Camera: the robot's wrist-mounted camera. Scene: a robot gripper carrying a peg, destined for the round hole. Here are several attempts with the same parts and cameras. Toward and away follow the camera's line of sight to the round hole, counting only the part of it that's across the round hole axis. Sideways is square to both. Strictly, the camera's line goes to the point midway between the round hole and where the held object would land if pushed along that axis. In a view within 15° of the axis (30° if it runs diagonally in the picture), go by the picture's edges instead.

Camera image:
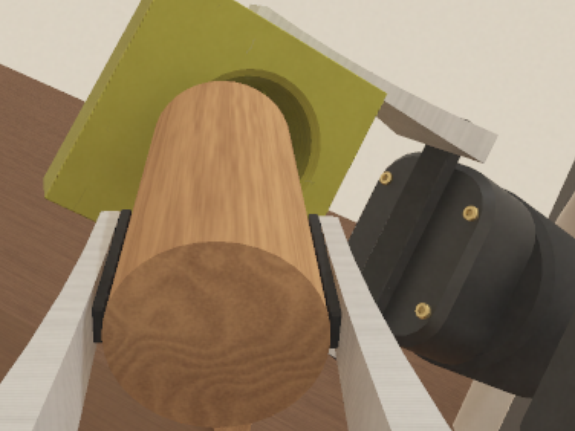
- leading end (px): (221, 146)

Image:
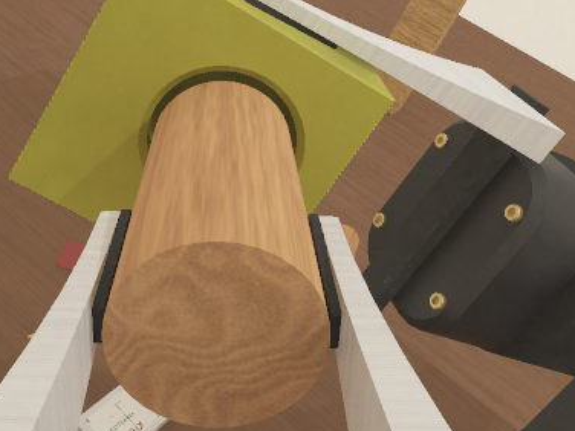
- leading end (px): (221, 146)

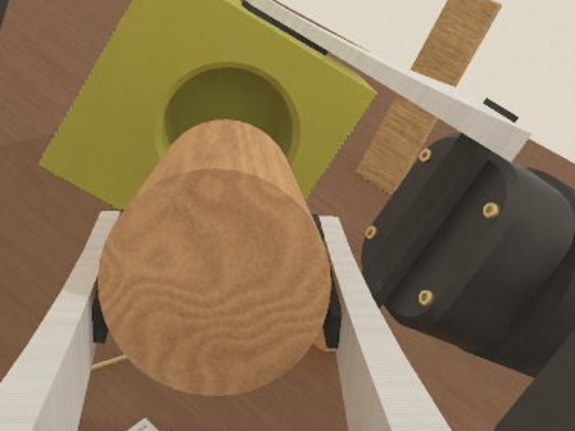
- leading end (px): (224, 187)

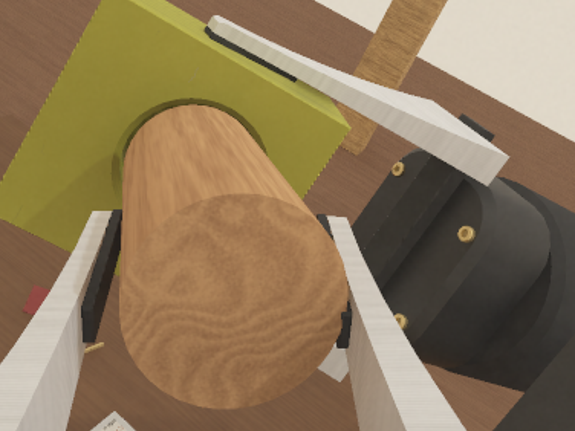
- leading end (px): (192, 171)

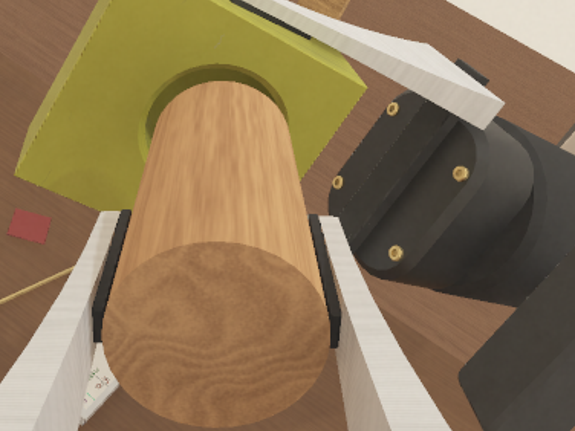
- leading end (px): (221, 146)

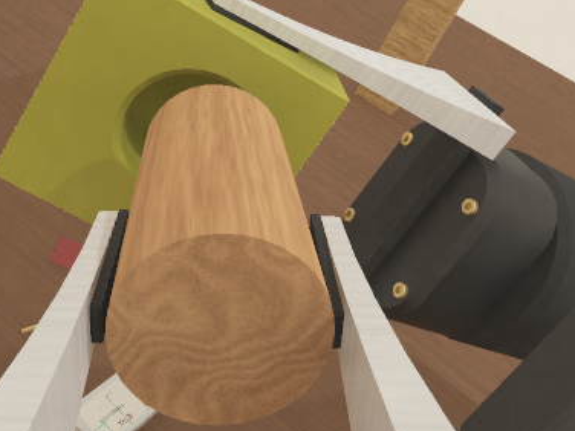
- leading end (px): (214, 150)

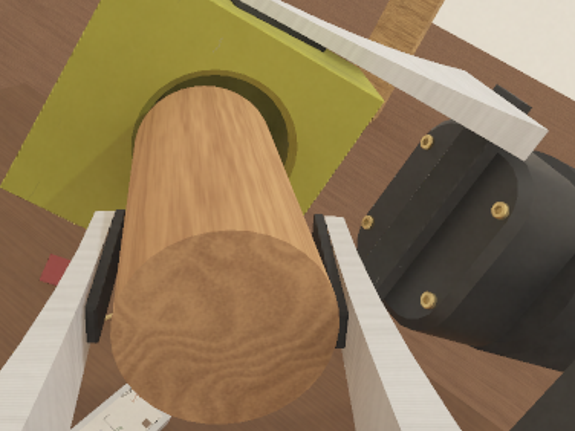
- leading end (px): (203, 151)

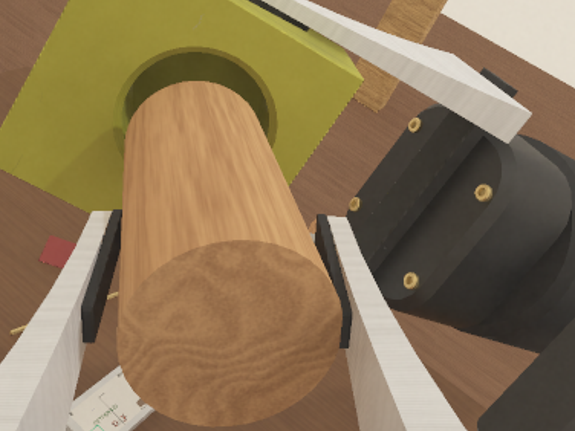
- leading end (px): (194, 146)
